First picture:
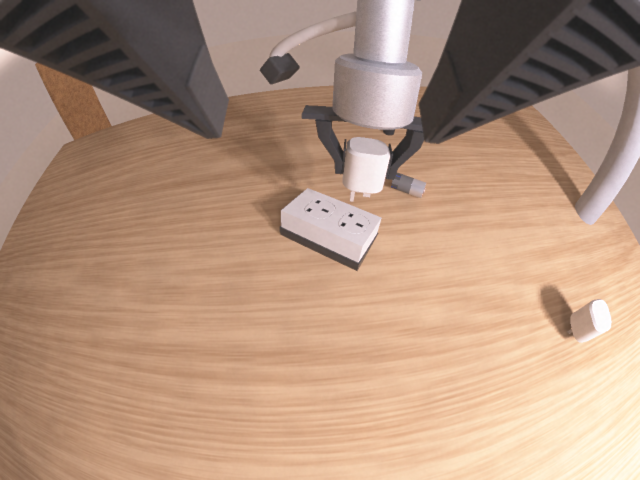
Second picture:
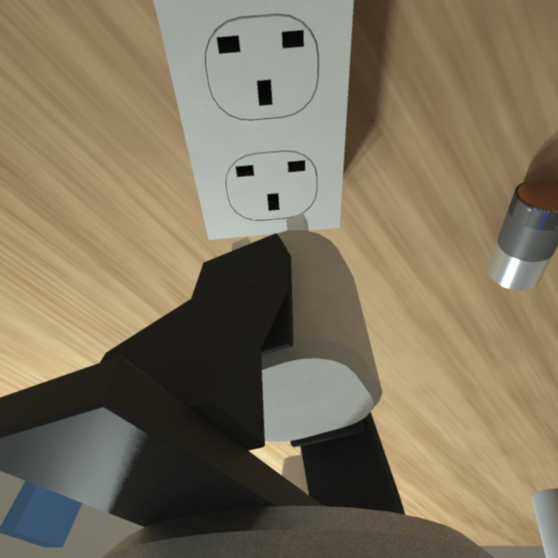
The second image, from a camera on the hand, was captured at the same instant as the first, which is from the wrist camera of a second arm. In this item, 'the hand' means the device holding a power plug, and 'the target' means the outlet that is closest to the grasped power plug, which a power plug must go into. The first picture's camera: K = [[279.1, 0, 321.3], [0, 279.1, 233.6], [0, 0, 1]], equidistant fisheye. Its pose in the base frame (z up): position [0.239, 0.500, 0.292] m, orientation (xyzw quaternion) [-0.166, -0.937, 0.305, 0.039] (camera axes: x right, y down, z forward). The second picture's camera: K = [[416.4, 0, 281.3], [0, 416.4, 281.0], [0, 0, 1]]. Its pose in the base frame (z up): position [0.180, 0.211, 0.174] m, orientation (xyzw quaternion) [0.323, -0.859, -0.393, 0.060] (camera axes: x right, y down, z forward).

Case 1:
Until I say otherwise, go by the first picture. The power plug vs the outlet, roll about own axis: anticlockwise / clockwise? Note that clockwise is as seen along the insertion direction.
Anticlockwise

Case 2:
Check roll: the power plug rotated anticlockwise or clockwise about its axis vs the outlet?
Anticlockwise

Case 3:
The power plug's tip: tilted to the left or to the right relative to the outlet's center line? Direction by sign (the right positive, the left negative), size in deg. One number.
1

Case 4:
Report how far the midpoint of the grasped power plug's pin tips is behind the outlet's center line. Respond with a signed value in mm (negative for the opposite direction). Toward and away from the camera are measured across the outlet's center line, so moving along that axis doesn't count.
0.4

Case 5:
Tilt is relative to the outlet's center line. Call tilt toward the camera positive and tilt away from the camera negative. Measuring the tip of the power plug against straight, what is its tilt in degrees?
-2°
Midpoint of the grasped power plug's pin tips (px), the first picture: (359, 195)
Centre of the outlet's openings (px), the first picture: (354, 222)
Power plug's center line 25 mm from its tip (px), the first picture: (363, 177)
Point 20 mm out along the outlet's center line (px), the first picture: (356, 209)
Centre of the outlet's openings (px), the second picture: (272, 187)
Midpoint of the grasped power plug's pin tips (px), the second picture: (281, 249)
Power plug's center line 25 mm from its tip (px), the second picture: (284, 298)
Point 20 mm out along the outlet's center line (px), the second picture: (275, 215)
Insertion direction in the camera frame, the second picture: [-0.09, -0.71, 0.70]
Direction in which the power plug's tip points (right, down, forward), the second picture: [-0.05, -0.71, 0.70]
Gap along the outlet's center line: 41.0 mm
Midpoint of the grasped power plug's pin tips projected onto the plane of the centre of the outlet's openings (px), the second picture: (273, 187)
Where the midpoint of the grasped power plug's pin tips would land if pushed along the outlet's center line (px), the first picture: (354, 222)
